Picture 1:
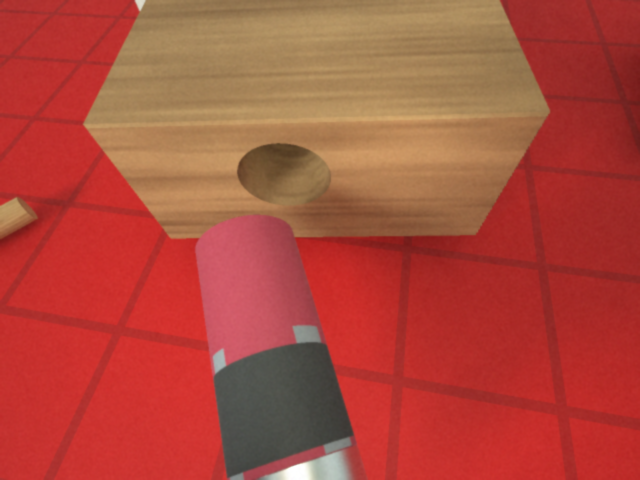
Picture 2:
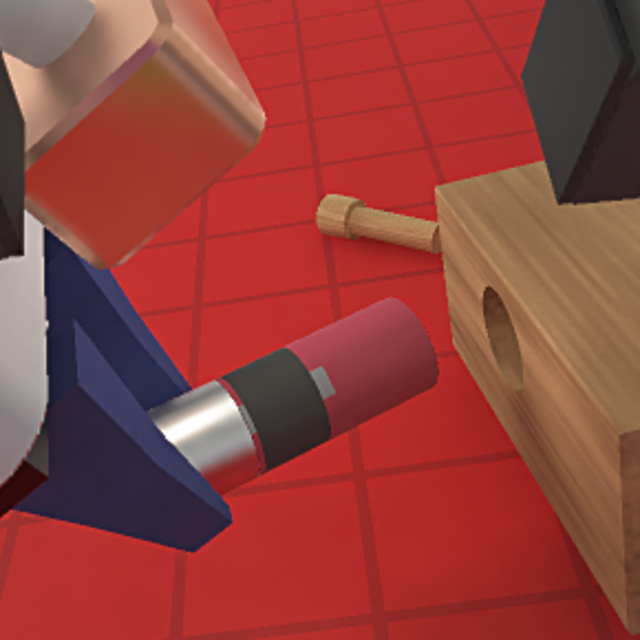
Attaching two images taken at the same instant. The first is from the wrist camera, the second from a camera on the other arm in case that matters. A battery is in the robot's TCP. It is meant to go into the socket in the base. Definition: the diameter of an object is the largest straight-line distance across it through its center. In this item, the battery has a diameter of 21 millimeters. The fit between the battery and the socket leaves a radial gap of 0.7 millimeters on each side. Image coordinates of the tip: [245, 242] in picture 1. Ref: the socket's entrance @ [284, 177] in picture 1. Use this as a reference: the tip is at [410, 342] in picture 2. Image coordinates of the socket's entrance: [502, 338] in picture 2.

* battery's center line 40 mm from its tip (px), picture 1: [290, 445]
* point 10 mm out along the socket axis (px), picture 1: [281, 211]
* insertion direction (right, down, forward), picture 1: [0.02, -0.86, 0.51]
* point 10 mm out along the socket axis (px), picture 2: [456, 350]
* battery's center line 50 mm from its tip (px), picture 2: [202, 444]
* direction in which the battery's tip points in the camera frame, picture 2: [0.88, -0.35, 0.32]
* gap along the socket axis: 17.7 mm
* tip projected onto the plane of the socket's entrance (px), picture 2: [489, 322]
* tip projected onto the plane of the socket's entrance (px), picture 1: [254, 179]
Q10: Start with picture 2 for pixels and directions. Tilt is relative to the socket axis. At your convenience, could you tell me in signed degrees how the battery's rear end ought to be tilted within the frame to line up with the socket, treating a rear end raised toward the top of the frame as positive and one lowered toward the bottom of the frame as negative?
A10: +11°
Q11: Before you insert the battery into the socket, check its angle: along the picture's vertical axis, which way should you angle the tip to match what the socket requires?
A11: Down
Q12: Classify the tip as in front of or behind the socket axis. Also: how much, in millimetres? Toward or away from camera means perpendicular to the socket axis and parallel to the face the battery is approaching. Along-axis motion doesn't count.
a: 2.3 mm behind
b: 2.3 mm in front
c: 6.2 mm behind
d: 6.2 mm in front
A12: c
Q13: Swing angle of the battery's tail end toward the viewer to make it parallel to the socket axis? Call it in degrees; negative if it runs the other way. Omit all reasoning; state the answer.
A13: -13
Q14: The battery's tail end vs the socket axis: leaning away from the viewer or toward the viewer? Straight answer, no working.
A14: toward
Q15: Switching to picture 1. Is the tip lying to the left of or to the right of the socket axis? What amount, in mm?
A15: left, 7.0 mm
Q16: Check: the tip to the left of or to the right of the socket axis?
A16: left
